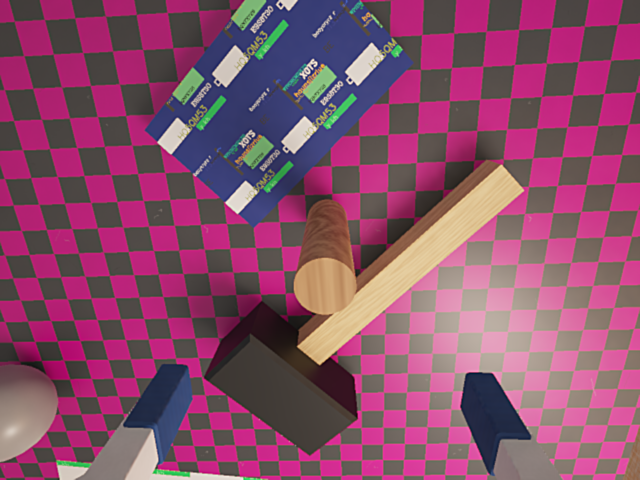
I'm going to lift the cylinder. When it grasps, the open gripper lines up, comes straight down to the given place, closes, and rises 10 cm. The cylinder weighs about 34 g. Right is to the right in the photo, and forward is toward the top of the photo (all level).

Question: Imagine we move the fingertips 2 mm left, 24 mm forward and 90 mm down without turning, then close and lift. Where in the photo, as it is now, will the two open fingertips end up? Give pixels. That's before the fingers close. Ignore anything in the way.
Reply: (244, 220) and (405, 222)

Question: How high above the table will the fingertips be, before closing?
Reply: 66 mm

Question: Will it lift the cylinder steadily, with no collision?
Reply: No.

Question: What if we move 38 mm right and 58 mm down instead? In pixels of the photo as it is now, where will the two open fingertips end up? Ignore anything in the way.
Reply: (321, 293) and (505, 297)

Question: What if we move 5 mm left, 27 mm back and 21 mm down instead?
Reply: (206, 401) and (421, 407)

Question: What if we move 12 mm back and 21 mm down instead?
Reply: (215, 368) and (438, 374)
